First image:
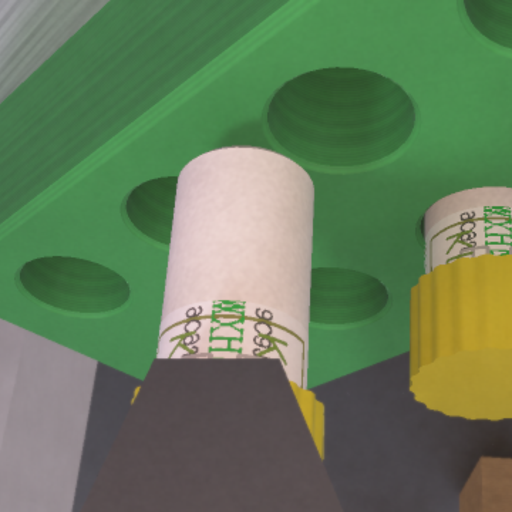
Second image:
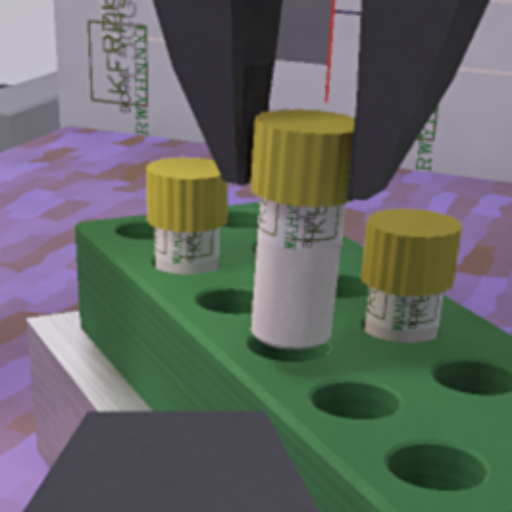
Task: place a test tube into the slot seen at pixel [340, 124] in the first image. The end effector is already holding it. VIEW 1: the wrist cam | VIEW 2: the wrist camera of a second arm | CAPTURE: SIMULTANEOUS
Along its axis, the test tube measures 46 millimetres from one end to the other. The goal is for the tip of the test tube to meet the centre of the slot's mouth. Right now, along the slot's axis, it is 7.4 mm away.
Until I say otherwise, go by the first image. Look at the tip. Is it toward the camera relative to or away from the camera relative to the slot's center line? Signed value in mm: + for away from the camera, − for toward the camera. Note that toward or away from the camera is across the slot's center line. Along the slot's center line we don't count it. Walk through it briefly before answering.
The first image: tip at (246, 184), slot at (340, 124)
The second image: tip at (290, 335), slot at (289, 344)
Let g be the gap along the axis, d the offset away from the first image's camera, and s the offset to the right in the first image
s ≈ -11.7 mm
In the first image it looks 8.0 mm out along the axis: 0.76 g + 0.65 d + 0.04 s = 8.0
In the second image it looks 0.2 mm across the axis (right is positive): 0.94 d + 0.33 s = 0.2
Solving: g = 7.4 mm, d = 4.3 mm
Answer: 4.3
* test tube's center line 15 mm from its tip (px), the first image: (238, 283)
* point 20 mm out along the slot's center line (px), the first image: (334, 252)
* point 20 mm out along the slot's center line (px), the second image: (294, 262)
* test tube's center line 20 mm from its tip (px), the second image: (298, 248)
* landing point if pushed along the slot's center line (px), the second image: (288, 365)
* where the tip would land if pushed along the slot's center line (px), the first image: (250, 140)
